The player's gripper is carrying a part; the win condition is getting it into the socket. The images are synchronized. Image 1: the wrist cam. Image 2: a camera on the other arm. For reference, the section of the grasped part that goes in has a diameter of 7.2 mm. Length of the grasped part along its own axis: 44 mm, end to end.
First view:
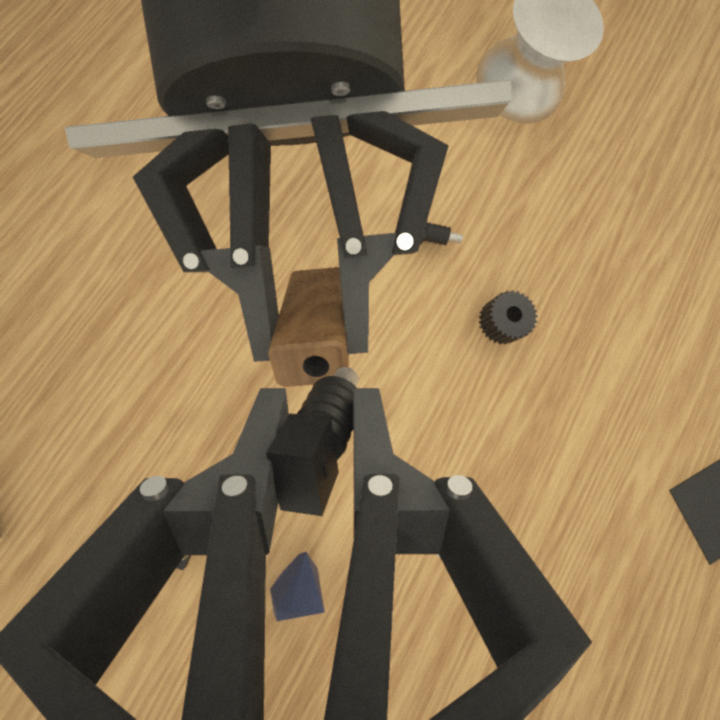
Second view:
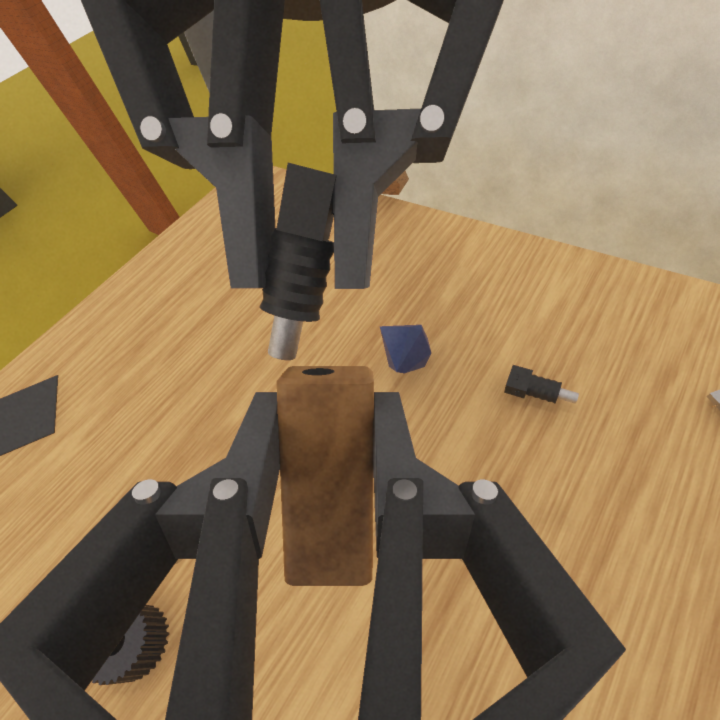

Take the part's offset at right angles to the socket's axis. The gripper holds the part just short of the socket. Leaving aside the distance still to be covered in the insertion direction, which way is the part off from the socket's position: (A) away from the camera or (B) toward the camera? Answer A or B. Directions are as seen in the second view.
A
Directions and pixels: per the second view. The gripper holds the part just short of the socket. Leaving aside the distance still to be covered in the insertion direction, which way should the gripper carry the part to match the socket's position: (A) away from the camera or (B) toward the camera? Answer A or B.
B
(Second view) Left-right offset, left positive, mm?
9.0 mm
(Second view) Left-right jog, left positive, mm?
-9.0 mm
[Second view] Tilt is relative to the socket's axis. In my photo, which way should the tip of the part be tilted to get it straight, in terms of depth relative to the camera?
Toward the camera
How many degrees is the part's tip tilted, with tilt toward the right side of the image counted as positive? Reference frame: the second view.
-12°
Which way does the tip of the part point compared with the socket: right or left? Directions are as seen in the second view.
Left
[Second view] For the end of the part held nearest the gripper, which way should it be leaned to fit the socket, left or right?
left
